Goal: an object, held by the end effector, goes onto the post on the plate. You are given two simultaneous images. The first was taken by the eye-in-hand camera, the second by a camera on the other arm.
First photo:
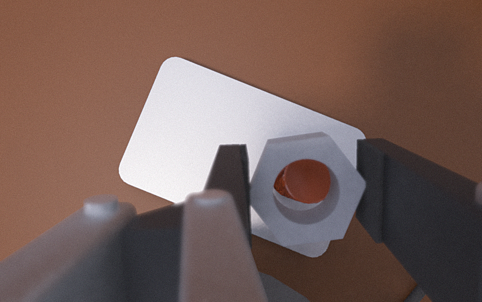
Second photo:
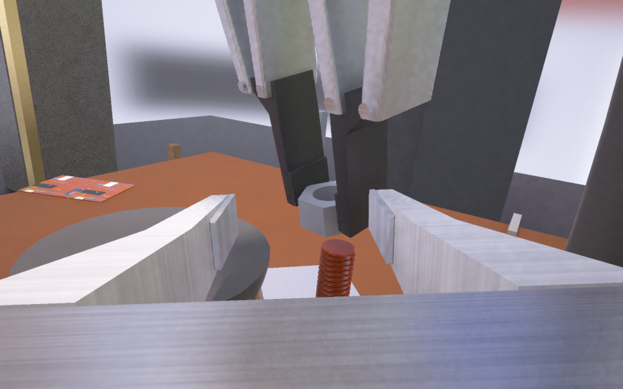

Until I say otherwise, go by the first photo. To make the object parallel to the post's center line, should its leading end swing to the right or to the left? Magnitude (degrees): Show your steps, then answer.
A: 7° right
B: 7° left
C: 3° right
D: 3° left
Leading end at (300, 181)
10 mm back along its center line: (304, 188)
If it were straight, that would be at (306, 181)
The difference has a component of 1.8 px to the left
At about 3.95 px/mm, that's 1.8 / 3.95 = 0.5 mm
Its back end leans asin(0.5 / 10) = 3° that way, so its leading end points to the right
So: D
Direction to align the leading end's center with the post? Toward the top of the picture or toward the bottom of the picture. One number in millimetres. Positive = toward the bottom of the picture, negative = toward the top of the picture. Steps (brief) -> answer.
Leading end at (300, 181), post at (309, 177)
Gap along the axis ≈ 11.0 mm
Pushed straight on, it lands at (295, 181)
Its miss has a component of 3.4 px toward the bottom of the picture
Scale that way ≈ 3.36 px/mm
Offset = 3.4 / 3.36 = 1.0 mm
So: -1.0
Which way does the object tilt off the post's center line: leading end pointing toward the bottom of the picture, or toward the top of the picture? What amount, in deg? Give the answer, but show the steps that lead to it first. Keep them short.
Leading end at (300, 181)
10 mm back along its center line: (304, 188)
If it were straight, that would be at (306, 181)
The difference has a component of 7.2 px toward the bottom of the picture
At about 3.99 px/mm, that's 7.2 / 3.99 = 1.8 mm
Its back end leans asin(1.8 / 10) = 10° that way, so its leading end points toward the top of the picture
So: 10° up
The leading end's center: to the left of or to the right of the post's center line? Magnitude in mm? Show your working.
Leading end at (300, 181), post at (309, 177)
Gap along the axis ≈ 11.0 mm
Pushed straight on, it lands at (295, 181)
Its miss has a component of 14.4 px to the left
Scale that way ≈ 3.33 px/mm
Offset = 14.4 / 3.33 = 4.3 mm
So: 4.3 mm left
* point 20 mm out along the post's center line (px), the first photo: (322, 177)
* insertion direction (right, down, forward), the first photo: [-0.02, 0.07, 1.00]
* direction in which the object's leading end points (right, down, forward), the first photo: [0.03, -0.11, 0.99]
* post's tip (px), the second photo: (338, 246)
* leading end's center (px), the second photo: (333, 220)
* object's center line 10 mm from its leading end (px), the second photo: (331, 200)
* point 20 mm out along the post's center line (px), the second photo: (343, 205)
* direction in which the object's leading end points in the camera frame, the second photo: [0.09, 0.91, 0.40]
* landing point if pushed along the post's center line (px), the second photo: (330, 242)
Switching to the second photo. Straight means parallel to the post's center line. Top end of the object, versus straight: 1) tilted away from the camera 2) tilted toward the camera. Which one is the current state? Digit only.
2
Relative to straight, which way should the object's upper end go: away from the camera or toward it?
Its upper end should go away from the camera.
